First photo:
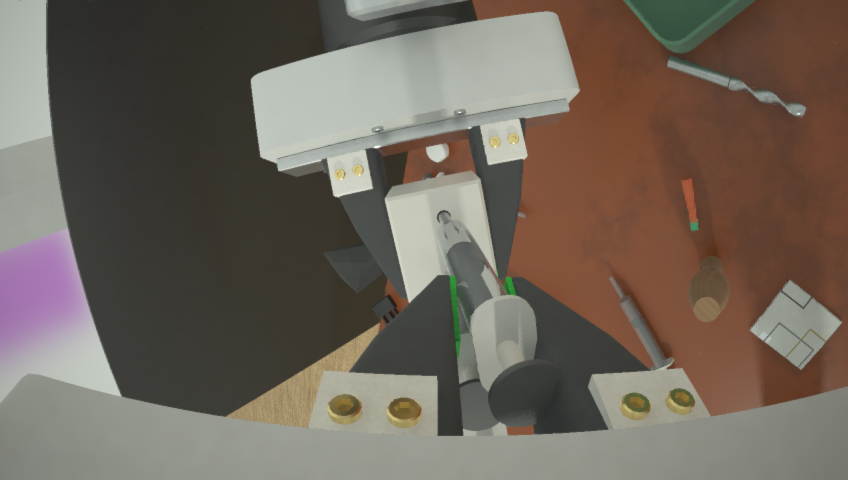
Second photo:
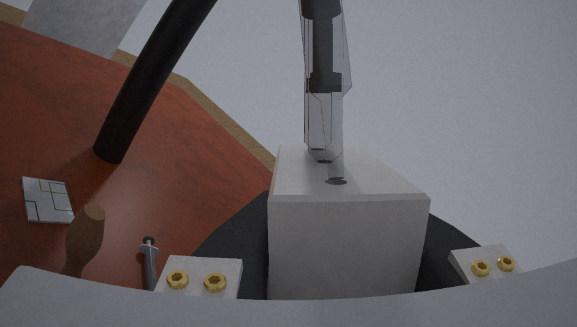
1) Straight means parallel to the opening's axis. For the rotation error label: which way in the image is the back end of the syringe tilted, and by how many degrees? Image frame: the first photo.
Right, 5.9°
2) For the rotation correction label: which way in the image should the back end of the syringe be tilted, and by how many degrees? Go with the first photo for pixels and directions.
Left, 5.9°
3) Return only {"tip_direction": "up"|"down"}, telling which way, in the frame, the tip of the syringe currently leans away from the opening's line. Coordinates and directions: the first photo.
{"tip_direction": "up"}
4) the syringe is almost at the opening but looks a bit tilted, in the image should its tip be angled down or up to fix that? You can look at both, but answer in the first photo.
its tip should be angled down.
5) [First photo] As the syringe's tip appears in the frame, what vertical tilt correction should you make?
Tip tilted down
